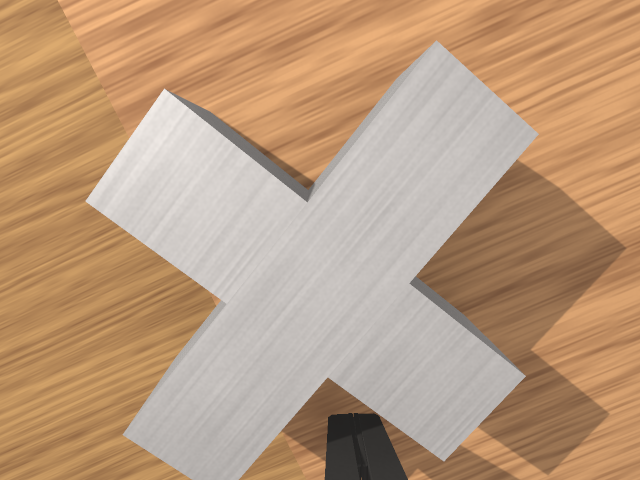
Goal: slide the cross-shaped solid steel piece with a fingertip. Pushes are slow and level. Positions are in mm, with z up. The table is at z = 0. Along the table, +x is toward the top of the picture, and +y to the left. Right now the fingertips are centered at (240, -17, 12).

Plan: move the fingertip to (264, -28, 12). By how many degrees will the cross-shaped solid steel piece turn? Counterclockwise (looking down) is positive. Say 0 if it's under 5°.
19

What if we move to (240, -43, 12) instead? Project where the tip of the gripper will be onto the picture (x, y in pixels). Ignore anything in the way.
(451, 418)

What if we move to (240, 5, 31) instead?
(261, 476)

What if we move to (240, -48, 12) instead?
(470, 417)

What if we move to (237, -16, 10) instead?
(350, 426)

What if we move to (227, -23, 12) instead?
(375, 460)
